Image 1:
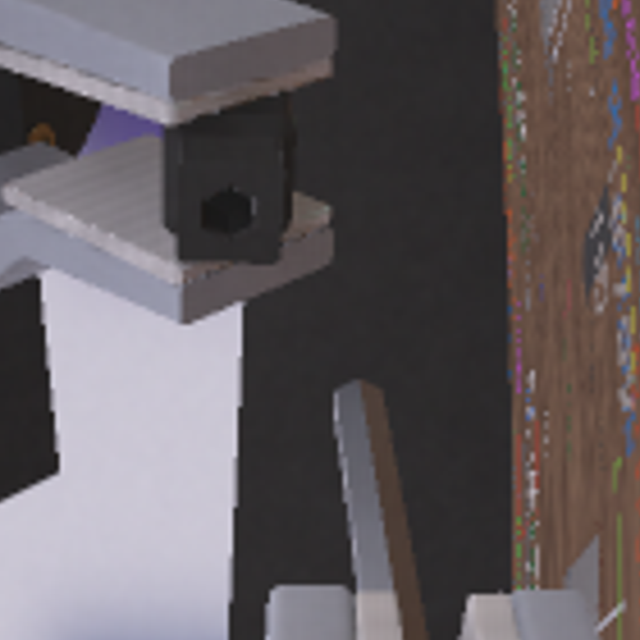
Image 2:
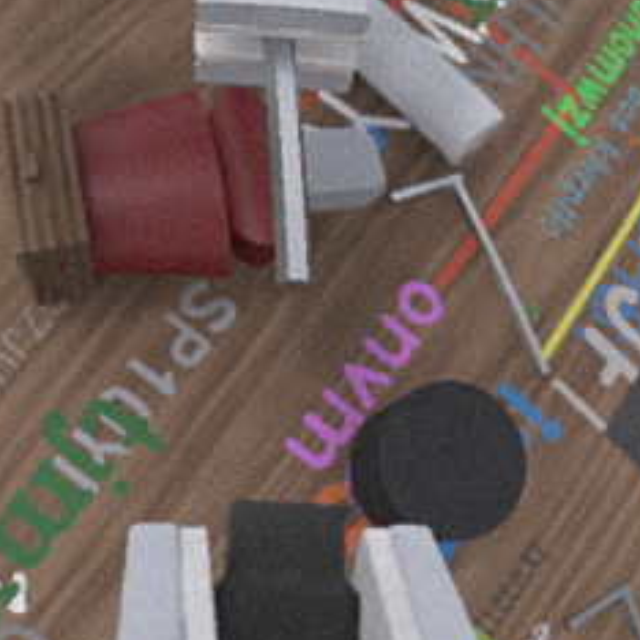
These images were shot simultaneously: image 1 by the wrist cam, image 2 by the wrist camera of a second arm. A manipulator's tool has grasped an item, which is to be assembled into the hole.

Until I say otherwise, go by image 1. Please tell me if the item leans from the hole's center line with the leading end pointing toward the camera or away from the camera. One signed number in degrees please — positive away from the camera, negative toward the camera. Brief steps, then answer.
If it were straight, the item would be seen about 35° from end-on
It's seen about 33° from end-on
Its tail end leans 35 - 33 = 2° toward the camera, so its leading end points away from the camera
Answer: 2

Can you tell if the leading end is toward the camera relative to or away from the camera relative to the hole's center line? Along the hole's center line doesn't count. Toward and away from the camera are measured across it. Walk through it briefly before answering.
Image 1: leading end at (357, 400), hole at (230, 214)
Image 2: leading end at (295, 287), hole at (284, 509)
Let g be the gap along the axis, d the offset away from image 1's camera, and s the offset to the right in image 1
s ≈ 8.6 mm
In image 1 it looks 14.3 mm out along the axis: 0.46 g + 0.89 d - 0.07 s = 14.3
In image 2 it looks 24.4 mm out along the axis: 0.99 g - 0.04 d - 0.14 s = 24.4
Solving: g = 26.0 mm, d = 3.3 mm
Answer: away

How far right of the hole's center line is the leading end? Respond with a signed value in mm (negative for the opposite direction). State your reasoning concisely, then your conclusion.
Leading end at (357, 400), hole at (230, 214)
Gap along the axis ≈ 26.0 mm
Pushed straight in, it lands at (329, 236)
Its miss has a component of 96.7 px right
Scale that way ≈ 11.2 px/mm
Offset = 96.7 / 11.2 = 8.6 mm
Answer: 8.6
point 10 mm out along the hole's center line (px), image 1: (232, 269)
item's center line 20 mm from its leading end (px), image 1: (384, 568)
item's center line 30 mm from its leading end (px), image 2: (281, 70)
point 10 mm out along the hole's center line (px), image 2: (286, 404)
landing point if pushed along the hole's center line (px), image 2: (291, 523)
